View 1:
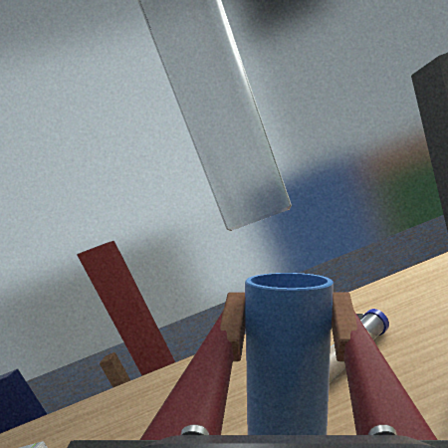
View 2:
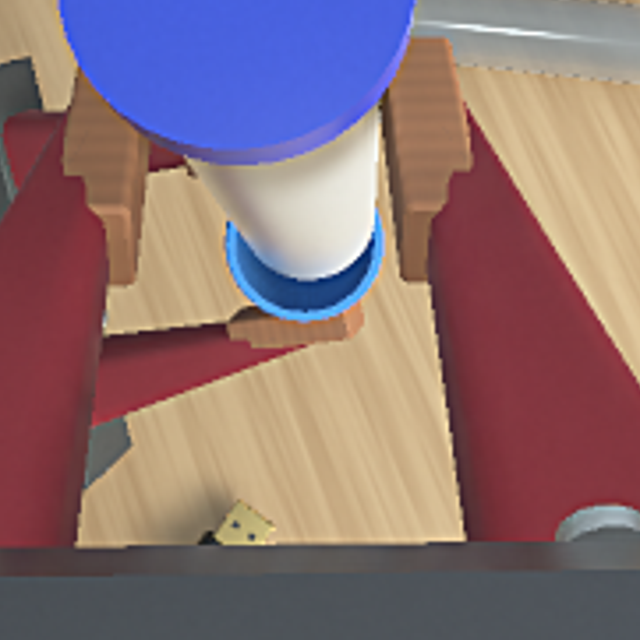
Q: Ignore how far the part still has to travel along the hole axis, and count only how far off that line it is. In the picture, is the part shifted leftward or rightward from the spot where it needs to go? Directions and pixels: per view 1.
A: It's shifted leftward.

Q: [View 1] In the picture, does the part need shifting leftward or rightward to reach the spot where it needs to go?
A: It needs shifting rightward.

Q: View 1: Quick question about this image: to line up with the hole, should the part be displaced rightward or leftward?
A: It should be displaced rightward.

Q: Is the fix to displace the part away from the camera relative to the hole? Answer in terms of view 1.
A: No

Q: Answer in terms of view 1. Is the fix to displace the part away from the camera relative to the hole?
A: No

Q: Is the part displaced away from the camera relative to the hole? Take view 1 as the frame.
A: Yes

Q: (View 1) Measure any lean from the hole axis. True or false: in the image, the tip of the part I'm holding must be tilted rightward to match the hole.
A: False

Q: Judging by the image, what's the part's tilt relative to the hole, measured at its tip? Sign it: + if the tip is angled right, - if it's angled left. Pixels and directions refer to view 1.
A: 20°
